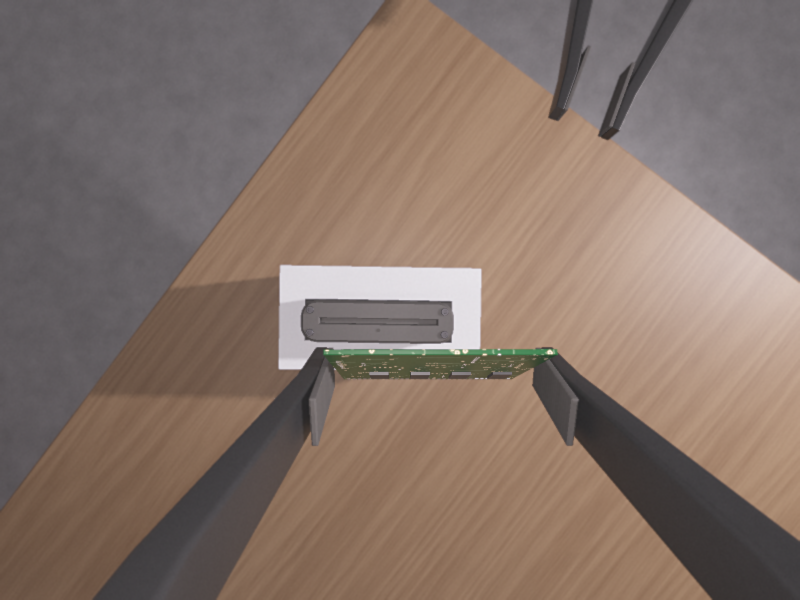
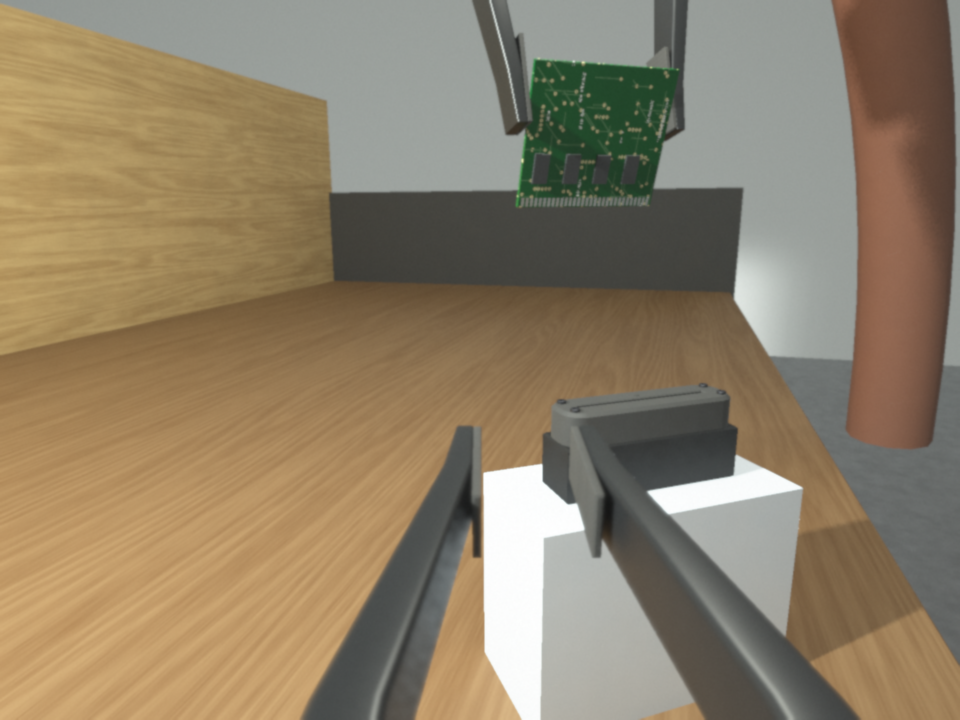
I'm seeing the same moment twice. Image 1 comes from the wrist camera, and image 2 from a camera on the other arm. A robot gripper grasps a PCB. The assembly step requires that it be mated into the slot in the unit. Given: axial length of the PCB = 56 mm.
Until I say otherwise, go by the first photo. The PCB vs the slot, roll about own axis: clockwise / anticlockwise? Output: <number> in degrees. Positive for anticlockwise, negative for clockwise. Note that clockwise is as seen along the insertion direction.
1

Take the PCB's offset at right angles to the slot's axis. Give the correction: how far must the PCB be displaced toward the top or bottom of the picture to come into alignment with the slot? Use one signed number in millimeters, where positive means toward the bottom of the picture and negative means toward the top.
-16.9 mm

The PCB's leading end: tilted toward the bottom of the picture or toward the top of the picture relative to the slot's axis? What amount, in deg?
down, 17°

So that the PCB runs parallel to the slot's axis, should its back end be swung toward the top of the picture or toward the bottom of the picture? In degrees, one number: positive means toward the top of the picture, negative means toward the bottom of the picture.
-17

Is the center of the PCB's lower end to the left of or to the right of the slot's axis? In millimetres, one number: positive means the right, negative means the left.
22.2

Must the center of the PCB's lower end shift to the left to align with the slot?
yes
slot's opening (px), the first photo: [378, 321]
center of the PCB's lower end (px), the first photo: [427, 377]
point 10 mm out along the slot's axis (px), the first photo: [377, 322]
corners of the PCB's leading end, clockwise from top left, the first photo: [347, 375], [508, 375], [508, 379], [347, 379]
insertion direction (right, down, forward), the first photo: [0.00, 0.00, 1.00]
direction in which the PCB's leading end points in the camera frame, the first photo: [-0.01, 0.28, 0.96]
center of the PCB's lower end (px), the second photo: [585, 206]
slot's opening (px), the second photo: [642, 398]
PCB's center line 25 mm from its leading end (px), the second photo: [595, 146]
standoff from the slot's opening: 83.4 mm
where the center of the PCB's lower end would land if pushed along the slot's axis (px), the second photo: [579, 393]
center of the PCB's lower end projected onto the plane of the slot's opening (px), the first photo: [418, 352]

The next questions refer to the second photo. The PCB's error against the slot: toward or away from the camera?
Away

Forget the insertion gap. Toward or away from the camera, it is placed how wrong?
Too far away from the camera
